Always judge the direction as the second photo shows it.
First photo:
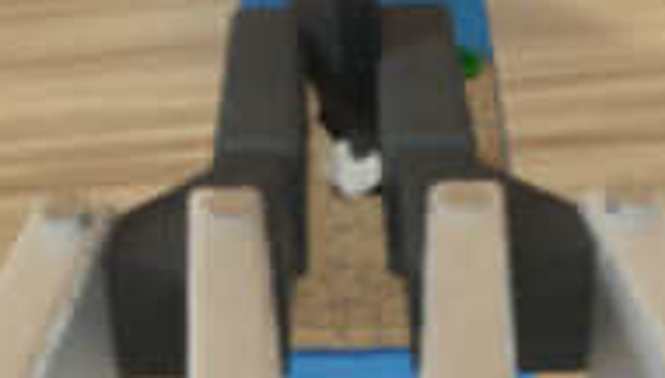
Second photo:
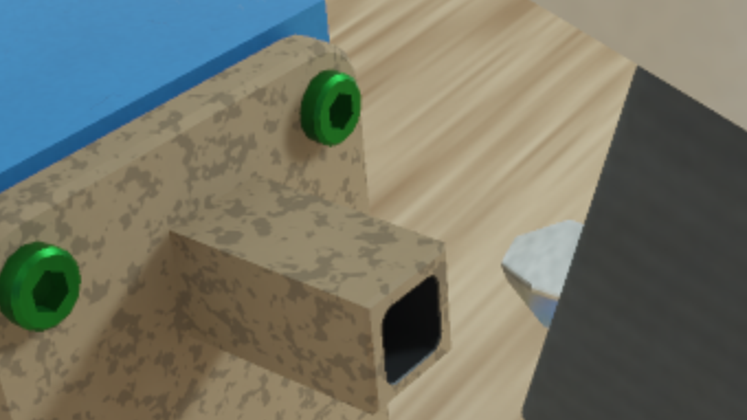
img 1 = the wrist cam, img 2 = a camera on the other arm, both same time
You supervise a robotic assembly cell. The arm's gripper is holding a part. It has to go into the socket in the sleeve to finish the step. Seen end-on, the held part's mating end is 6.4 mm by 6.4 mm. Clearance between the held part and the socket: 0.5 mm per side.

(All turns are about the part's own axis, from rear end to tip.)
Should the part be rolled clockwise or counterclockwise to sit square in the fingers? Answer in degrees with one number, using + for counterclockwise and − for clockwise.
-26
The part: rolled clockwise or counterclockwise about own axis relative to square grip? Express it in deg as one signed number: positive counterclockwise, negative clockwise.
+26
